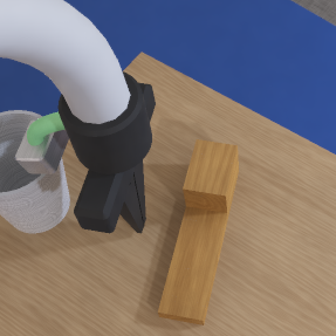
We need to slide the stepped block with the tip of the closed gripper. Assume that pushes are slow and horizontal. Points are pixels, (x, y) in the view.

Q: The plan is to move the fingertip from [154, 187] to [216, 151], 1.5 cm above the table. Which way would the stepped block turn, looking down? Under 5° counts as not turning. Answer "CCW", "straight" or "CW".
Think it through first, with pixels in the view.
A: In the view, it goes mostly right.
The center of mass is at [206, 207].
The push's line passes above the center of mass.
Pushing right, above the center of mass, turns it clockwise.
Answer: CW
